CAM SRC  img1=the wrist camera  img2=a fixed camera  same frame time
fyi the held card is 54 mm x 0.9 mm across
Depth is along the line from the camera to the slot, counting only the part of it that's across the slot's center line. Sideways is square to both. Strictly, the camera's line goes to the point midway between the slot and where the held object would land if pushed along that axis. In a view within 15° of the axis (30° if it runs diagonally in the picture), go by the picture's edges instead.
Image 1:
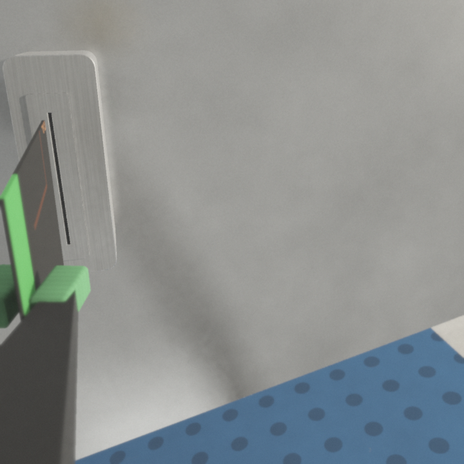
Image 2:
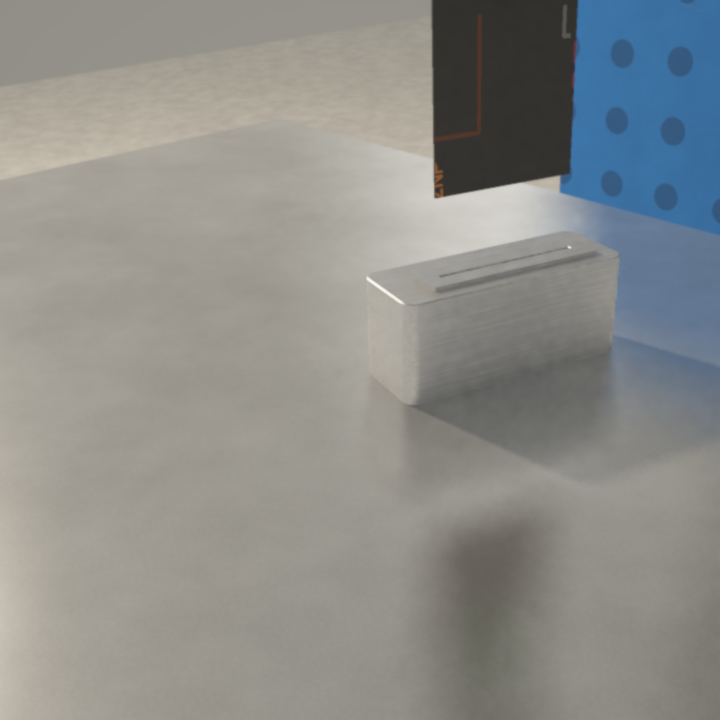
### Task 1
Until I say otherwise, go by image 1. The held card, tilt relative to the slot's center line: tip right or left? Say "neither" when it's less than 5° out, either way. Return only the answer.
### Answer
neither
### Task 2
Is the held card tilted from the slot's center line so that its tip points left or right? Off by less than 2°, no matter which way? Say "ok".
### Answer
ok
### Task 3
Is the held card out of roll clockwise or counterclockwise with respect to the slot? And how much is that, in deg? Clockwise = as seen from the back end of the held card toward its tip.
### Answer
1° clockwise
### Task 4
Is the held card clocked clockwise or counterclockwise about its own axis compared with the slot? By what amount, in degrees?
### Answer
1° clockwise
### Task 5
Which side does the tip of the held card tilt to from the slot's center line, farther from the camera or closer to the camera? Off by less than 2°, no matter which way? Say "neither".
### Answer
neither
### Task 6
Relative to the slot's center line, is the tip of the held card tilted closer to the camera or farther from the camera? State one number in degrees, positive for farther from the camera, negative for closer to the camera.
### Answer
1
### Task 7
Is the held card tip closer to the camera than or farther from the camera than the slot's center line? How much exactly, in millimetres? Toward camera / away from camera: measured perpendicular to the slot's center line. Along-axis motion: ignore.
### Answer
1.9 mm closer
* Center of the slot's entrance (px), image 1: (59, 182)
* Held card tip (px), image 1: (53, 198)
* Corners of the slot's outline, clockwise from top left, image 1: (47, 115), (51, 115), (70, 242), (66, 242)
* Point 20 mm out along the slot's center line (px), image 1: (55, 197)
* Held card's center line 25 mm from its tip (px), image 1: (48, 223)
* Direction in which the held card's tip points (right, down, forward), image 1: [-0.25, -0.36, 0.90]
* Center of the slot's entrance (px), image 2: (506, 261)
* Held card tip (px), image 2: (503, 185)
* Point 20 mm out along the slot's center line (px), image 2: (508, 206)
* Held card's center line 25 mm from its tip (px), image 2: (505, 111)
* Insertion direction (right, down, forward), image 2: [0.03, 0.89, 0.45]
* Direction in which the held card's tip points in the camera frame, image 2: [0.04, 0.90, 0.43]
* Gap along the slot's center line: 27.7 mm
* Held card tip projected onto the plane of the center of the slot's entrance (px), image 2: (501, 262)
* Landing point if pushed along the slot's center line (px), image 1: (60, 177)
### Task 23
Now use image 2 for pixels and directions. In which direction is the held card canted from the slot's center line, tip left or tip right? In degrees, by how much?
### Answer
1° right
